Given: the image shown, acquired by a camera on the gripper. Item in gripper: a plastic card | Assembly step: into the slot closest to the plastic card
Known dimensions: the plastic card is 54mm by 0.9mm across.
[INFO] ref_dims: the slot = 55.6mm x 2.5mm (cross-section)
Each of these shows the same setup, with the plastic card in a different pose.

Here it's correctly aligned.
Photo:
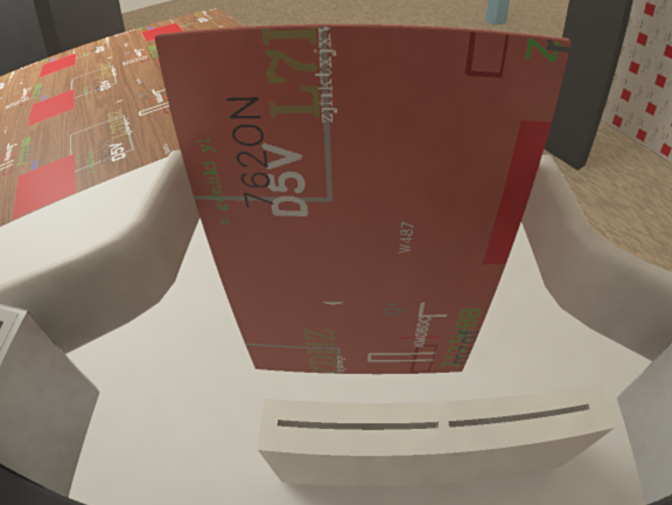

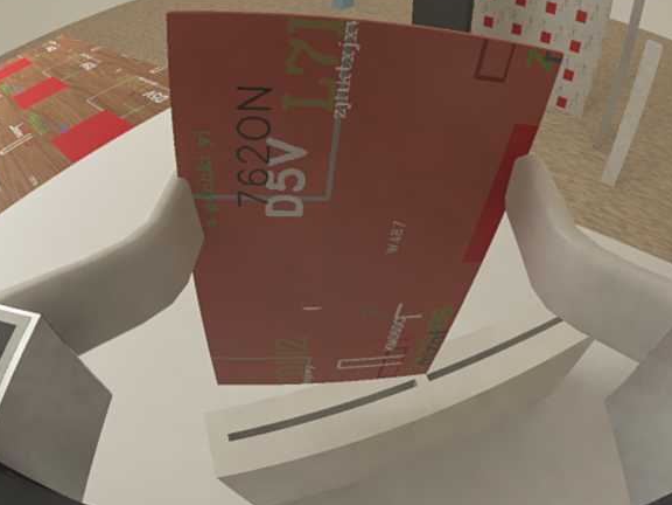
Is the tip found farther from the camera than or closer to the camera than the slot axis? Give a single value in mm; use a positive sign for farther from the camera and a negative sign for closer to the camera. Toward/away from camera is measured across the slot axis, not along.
3.1
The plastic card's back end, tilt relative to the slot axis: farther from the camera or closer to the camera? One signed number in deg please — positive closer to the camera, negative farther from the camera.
-2
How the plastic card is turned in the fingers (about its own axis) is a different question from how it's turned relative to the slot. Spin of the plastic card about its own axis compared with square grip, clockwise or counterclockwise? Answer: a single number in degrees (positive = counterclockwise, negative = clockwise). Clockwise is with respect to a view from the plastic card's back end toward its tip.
10
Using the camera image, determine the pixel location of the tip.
[325, 381]
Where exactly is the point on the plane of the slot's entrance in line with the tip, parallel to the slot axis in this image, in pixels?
[328, 402]

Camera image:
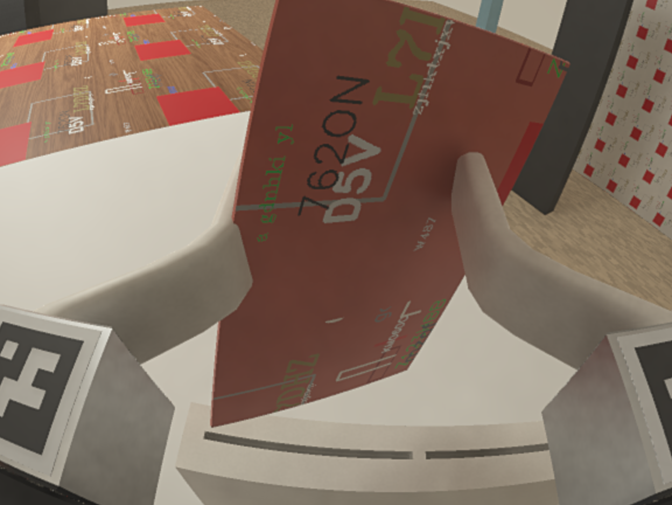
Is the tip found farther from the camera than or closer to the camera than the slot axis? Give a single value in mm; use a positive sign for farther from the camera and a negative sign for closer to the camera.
7.9
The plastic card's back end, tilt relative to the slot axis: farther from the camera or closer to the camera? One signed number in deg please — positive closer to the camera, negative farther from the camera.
-5
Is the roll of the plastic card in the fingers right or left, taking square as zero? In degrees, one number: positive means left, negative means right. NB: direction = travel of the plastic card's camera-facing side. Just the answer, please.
-31
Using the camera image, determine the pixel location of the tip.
[319, 398]
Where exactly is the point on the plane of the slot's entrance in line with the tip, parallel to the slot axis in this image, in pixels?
[314, 424]

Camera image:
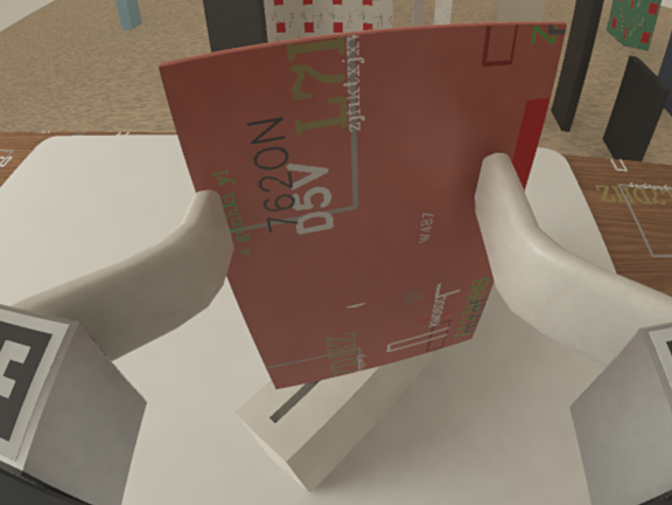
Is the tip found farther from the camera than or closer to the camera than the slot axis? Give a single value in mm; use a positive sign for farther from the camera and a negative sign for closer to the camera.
-7.8
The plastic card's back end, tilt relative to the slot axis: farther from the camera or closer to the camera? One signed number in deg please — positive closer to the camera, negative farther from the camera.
0
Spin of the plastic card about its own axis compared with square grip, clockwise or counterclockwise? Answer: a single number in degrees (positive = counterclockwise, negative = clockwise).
16
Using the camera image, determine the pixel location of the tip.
[377, 365]
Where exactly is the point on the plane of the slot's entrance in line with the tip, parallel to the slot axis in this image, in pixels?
[376, 378]

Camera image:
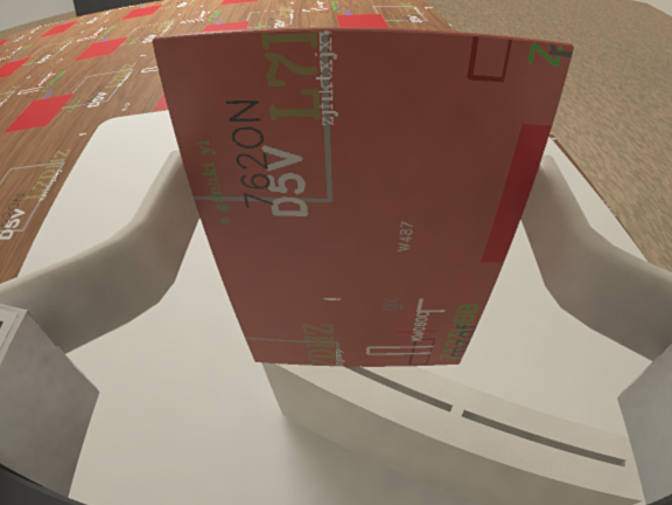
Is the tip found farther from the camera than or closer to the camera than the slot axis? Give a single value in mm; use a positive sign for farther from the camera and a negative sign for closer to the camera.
-6.8
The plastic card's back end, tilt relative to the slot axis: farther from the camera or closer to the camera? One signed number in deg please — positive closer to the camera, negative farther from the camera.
2
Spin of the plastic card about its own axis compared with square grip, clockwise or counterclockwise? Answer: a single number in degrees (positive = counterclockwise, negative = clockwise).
0
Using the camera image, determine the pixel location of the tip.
[357, 365]
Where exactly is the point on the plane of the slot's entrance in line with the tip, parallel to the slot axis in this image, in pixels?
[357, 393]

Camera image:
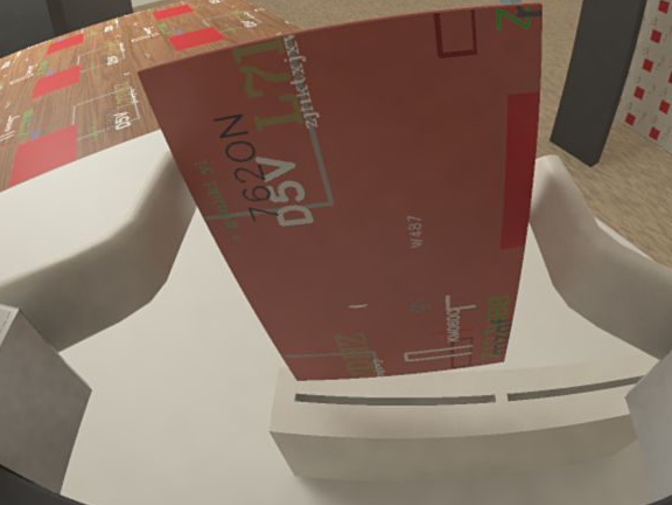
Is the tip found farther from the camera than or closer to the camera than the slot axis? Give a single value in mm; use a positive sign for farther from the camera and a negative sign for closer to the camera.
3.3
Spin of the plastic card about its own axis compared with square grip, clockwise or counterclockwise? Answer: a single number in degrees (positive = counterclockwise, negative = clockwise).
0
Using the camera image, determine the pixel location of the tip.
[399, 374]
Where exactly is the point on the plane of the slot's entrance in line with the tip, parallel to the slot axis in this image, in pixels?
[396, 390]

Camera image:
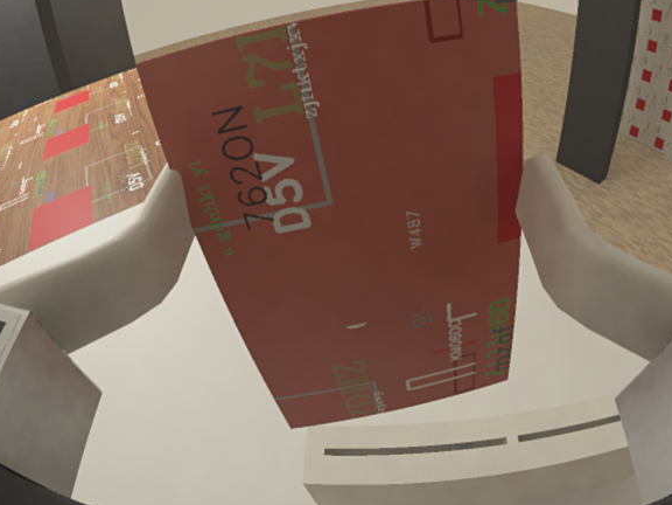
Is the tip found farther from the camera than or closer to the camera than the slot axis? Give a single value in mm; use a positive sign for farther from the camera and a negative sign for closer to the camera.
-0.9
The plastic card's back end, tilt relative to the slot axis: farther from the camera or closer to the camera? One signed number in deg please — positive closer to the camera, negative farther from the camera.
-6
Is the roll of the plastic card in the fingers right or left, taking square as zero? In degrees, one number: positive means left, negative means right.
-8
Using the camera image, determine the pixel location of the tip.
[400, 408]
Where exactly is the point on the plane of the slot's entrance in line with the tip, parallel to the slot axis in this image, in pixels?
[399, 451]
